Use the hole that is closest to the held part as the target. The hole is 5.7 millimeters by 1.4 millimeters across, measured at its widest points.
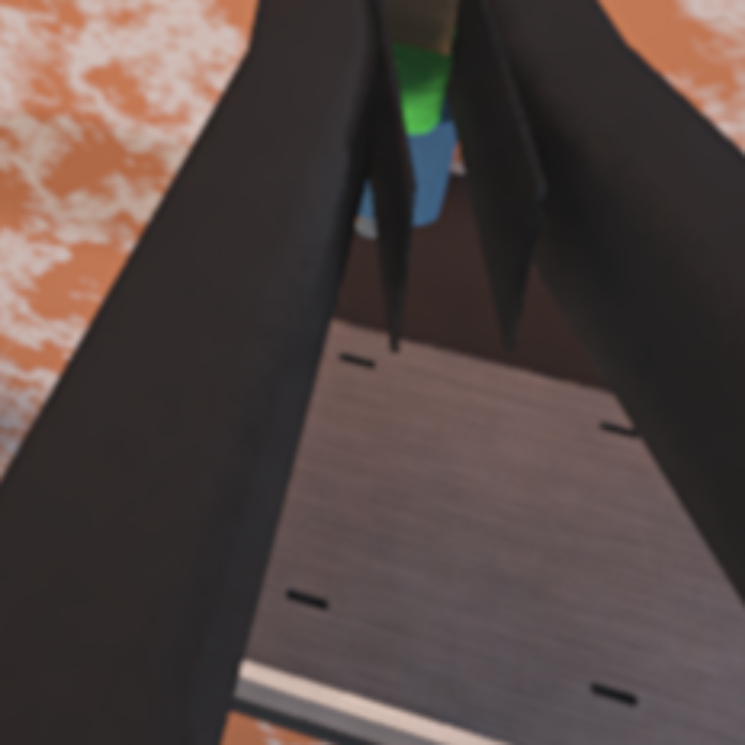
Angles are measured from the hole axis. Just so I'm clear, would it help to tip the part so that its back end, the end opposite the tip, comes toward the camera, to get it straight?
No
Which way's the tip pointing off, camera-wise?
Away from the camera.
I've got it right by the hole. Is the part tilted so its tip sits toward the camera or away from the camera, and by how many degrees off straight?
Tip away from the camera, 6°
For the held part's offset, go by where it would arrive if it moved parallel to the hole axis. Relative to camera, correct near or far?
Far
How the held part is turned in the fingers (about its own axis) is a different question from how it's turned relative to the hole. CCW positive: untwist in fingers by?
+16°
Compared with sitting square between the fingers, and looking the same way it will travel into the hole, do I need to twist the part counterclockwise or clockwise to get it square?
counterclockwise
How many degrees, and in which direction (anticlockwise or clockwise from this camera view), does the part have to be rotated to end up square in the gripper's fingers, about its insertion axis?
16°, anticlockwise
